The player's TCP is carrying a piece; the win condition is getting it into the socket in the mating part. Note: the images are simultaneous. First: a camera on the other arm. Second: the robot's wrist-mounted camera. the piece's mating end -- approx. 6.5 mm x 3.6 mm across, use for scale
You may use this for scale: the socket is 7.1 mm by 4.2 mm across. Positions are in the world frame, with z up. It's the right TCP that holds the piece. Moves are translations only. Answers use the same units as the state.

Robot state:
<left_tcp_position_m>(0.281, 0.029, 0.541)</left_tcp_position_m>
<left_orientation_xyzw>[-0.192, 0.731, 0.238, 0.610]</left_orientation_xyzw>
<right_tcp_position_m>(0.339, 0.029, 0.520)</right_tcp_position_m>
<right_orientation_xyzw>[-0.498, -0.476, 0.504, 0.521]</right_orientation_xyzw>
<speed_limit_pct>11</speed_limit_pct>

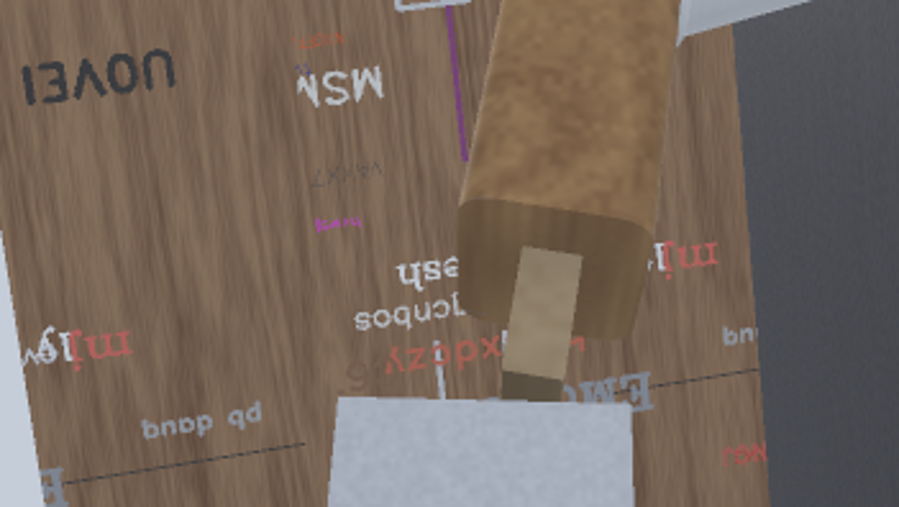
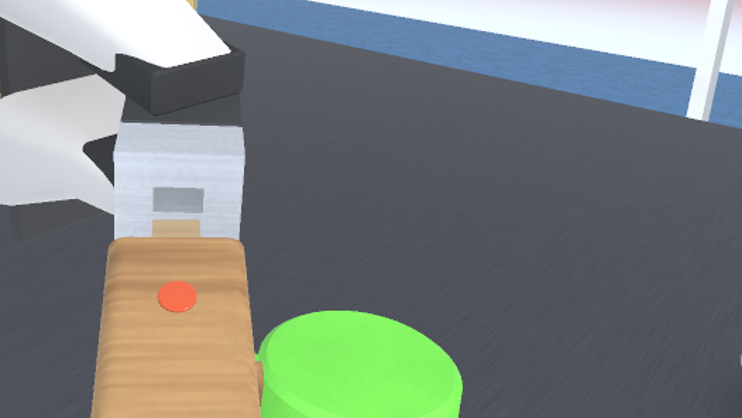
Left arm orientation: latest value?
[-0.192, 0.731, 0.238, 0.610]

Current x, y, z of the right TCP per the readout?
(0.339, 0.029, 0.520)
